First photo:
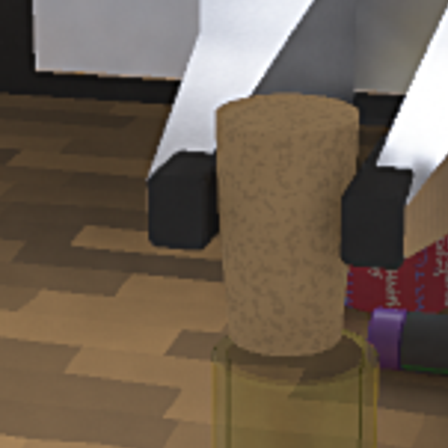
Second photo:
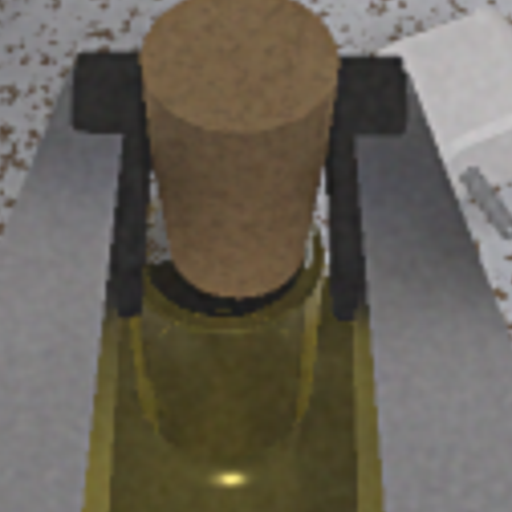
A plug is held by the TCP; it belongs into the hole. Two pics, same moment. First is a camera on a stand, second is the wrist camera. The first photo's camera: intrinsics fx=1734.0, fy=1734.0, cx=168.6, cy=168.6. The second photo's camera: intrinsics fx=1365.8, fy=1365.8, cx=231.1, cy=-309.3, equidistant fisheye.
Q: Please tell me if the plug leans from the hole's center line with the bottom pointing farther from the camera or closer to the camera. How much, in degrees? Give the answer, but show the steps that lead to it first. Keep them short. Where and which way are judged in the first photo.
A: If it were straight, the plug would be seen about 67° from end-on
It's seen about 67° from end-on
Its top leans 67 - 67 = 0°
Answer: 0 degrees
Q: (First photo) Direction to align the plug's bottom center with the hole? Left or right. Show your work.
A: Bottom at (285, 333), hole at (294, 352)
Gap along the axis ≈ 2.1 mm
Pushed straight in, it lands at (285, 349)
Its miss has a component of 9.8 px left
Scale that way ≈ 8.5 px/mm
Offset = 9.8 / 8.5 = 1.2 mm
Answer: right
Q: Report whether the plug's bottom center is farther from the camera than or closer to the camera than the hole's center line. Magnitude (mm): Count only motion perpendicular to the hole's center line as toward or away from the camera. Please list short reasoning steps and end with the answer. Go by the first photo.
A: The first photo: bottom at (285, 333), hole at (294, 352)
The second photo: bottom at (237, 241), hole at (224, 249)
Let g be the gap along the axis, d the offset away from the first photo's camera, and s the offset to the right in the first photo
s ≈ -1.2 mm
In the first photo it looks 2.2 mm out along the axis: 0.92 g + 0.4 d = 2.2
In the second photo it looks 0.8 mm out along the axis: 0.56 g - 0.81 d - 0.18 s = 0.8
Solving: g = 2.1 mm, d = 0.7 mm
Answer: 0.7 mm farther
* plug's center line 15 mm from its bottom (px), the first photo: (285, 213)
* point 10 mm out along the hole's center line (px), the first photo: (295, 273)
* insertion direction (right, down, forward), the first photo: [0.01, 0.95, 0.30]
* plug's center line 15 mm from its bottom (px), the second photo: (238, 146)
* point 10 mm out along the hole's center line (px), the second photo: (224, 189)
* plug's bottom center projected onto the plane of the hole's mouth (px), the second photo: (237, 252)
